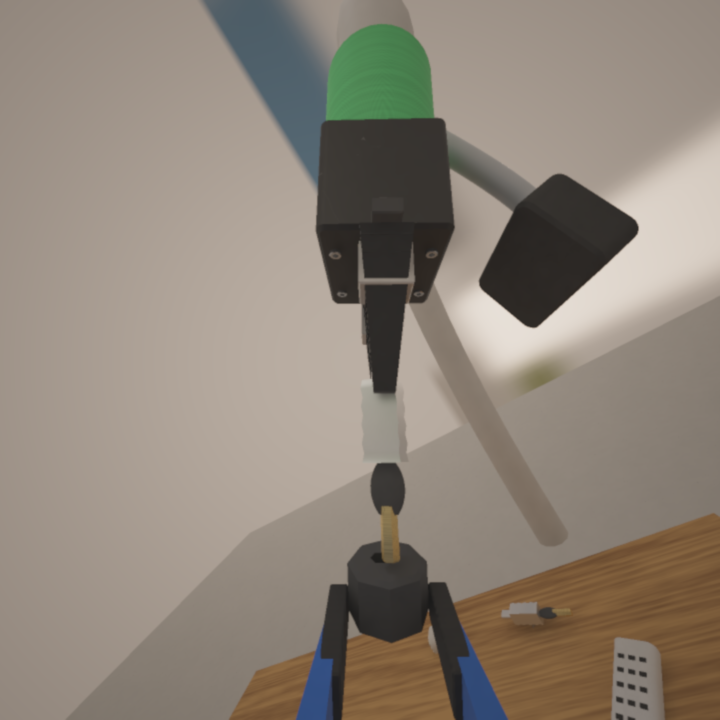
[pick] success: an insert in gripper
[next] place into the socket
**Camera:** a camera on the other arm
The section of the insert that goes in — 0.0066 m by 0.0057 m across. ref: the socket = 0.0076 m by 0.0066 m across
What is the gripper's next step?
Swing the insert's tail end 16 degrees toward the viewer, pivoting on its tip. Twist it 18 degrees anticlockwise, as seen from its tail end. Shift the insert 3.8 mm to the left and 6.3 mm away from the viewer. Then slide it straight in.
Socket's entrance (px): (380, 557)
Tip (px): (390, 560)
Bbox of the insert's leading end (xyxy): [383, 558, 398, 563]
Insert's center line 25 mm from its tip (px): (387, 485)
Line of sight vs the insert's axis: 76 degrees
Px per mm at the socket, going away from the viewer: 1.6
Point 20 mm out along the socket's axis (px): (378, 503)
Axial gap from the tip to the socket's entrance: 2.4 mm
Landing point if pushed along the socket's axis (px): (391, 567)
